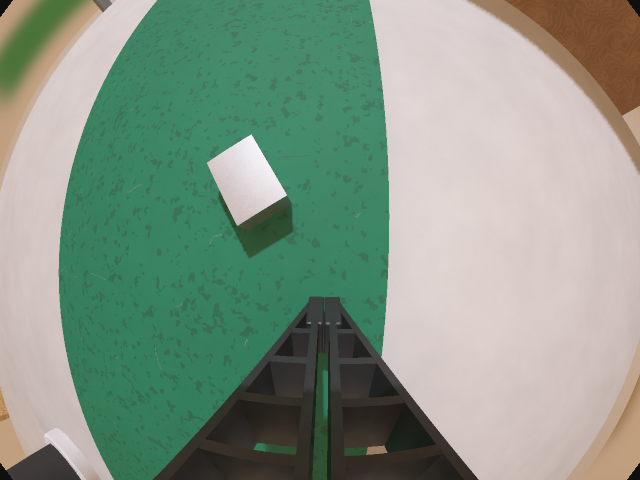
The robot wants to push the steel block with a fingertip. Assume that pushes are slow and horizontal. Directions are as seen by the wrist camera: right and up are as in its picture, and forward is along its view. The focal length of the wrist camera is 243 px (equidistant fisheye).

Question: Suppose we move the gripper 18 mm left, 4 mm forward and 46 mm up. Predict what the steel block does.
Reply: It slides, and turns counterclockwise by about 15° (seen from above).

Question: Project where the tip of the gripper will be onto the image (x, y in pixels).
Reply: (279, 199)

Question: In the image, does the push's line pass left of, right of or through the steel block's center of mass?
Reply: Right of it
